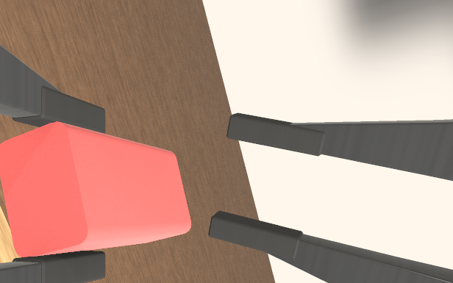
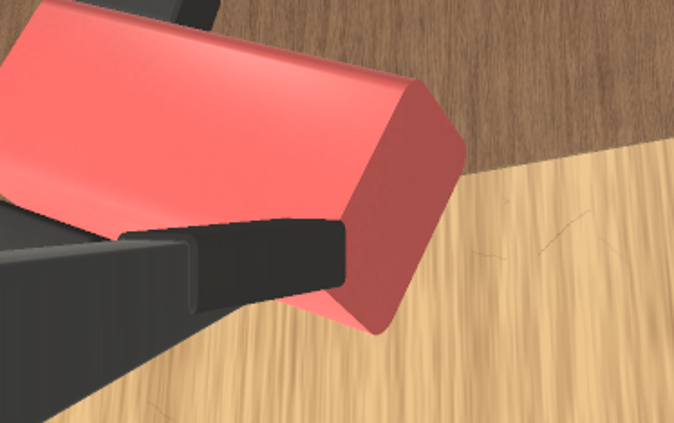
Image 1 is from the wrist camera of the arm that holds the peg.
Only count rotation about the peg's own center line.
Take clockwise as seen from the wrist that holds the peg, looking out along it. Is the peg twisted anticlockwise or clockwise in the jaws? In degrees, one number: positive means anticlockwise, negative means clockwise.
14
